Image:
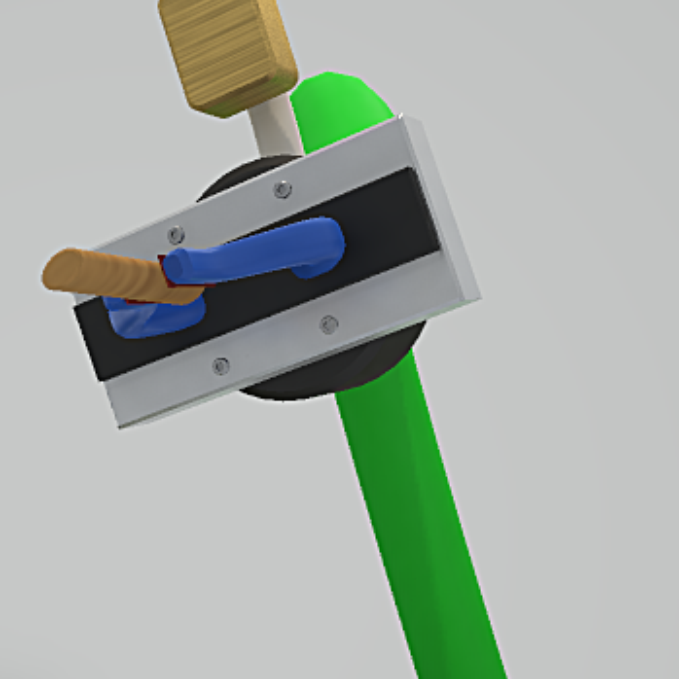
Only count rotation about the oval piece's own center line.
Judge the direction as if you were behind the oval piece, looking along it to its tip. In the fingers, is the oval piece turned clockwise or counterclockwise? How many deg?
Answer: Clockwise, 19°
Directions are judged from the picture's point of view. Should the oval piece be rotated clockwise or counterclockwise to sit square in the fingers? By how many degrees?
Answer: Clockwise, 19°
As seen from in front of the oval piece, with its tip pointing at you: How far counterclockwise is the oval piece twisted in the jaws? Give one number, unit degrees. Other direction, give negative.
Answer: 19
